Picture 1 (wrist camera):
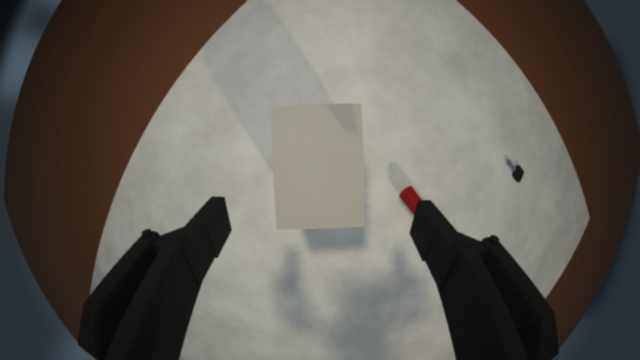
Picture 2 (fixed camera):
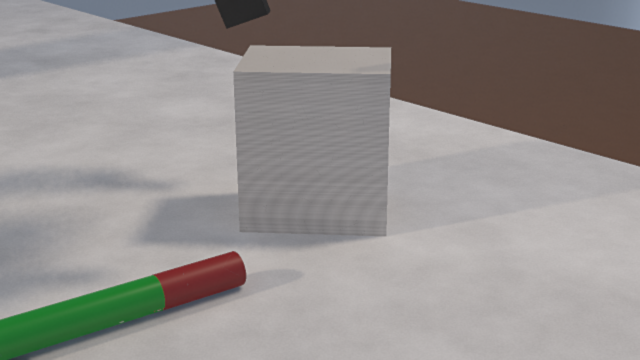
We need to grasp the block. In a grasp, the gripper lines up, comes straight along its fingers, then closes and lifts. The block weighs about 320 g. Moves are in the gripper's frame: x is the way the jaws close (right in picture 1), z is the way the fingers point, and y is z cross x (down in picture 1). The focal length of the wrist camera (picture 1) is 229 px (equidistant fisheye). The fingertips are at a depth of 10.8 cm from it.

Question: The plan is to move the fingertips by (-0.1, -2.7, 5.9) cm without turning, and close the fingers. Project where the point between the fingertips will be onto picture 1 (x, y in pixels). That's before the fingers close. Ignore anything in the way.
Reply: (321, 131)

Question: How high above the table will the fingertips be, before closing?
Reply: 6.9 cm

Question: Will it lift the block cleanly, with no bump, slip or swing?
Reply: Yes
